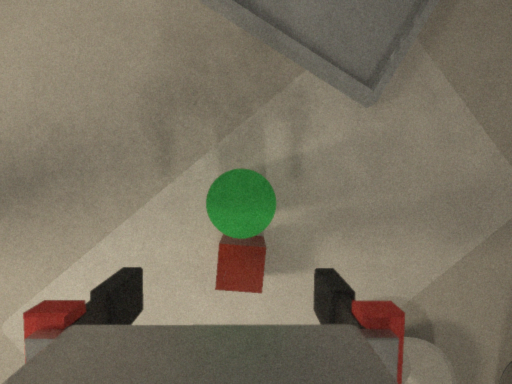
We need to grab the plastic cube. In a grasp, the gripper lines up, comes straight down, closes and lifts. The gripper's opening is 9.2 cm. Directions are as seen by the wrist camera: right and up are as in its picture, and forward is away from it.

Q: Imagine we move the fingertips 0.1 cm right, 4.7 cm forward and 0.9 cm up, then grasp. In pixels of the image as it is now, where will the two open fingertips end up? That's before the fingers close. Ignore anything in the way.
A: [173, 252] and [300, 253]

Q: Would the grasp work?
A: No.

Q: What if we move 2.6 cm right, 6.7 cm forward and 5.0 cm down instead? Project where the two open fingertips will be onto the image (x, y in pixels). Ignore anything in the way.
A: [213, 320] and [328, 320]

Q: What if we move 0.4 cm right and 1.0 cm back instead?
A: [143, 296] and [326, 296]
